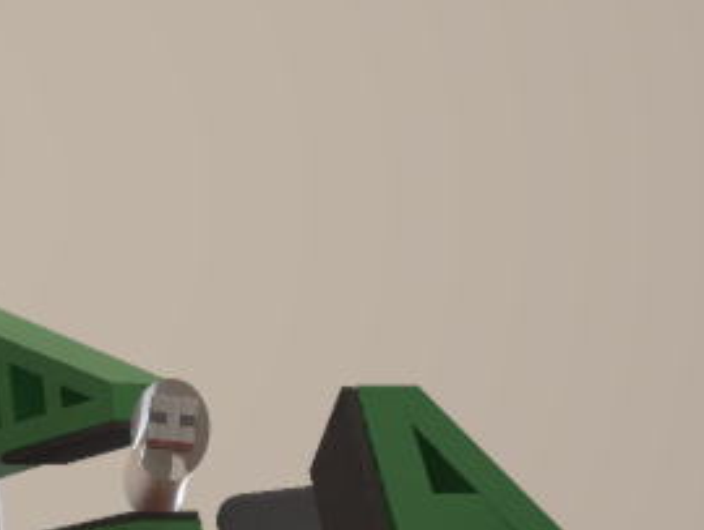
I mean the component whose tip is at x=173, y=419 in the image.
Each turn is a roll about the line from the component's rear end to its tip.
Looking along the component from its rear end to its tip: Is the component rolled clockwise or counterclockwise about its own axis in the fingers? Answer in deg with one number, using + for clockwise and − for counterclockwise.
-13

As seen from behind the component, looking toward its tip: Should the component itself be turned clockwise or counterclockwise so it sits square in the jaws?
clockwise

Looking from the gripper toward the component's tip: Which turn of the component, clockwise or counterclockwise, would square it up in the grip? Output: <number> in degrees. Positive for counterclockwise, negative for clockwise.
-13

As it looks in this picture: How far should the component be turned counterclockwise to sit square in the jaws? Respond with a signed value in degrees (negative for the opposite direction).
13
